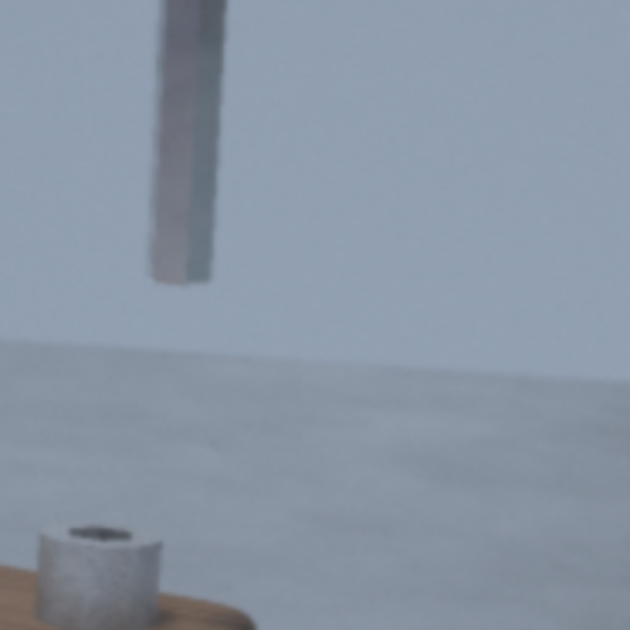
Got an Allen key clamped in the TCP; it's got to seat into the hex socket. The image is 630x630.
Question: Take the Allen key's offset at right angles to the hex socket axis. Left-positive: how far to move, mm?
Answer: 5.8 mm
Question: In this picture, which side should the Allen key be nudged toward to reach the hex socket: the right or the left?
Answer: It should be nudged toward the left.
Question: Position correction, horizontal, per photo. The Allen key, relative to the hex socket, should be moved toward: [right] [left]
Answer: Left
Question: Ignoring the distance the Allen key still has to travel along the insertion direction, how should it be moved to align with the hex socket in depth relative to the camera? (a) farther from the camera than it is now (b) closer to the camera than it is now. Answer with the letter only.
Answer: a
